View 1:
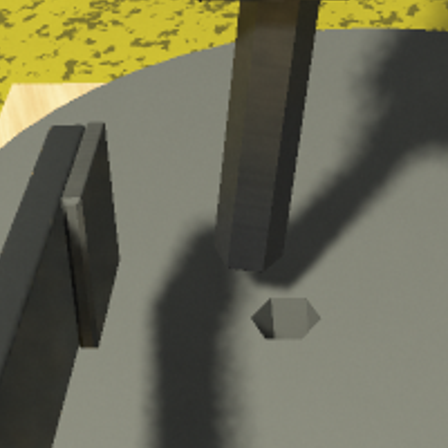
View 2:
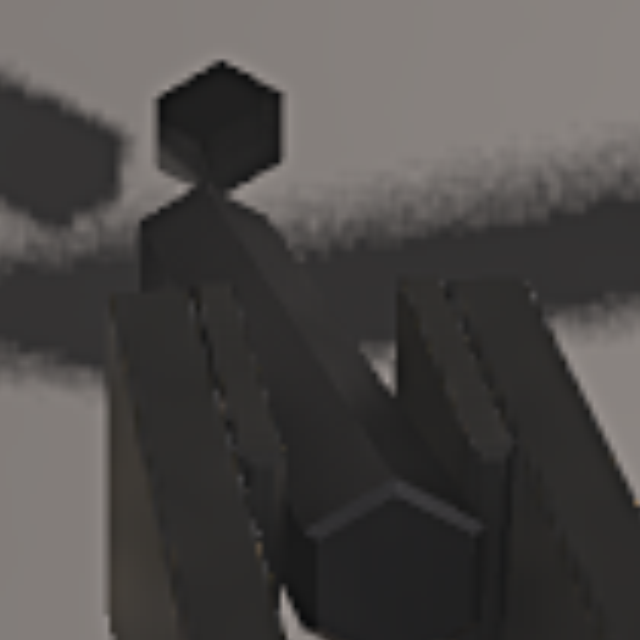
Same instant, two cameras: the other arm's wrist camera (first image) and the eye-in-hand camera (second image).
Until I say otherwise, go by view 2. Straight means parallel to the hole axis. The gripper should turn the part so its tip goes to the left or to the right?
So the tip goes to the right.
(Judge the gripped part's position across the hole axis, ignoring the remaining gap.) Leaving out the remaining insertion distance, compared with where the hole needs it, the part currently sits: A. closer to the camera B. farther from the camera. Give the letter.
B
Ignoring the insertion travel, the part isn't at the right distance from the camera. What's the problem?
It's too far from the camera.
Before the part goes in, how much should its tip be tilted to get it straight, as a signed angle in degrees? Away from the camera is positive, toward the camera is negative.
-9.3°
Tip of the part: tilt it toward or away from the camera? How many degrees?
Toward, 9.3°
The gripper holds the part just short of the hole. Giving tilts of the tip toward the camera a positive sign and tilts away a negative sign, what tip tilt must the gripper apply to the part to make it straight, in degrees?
+9.3°
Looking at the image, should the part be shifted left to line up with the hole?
No
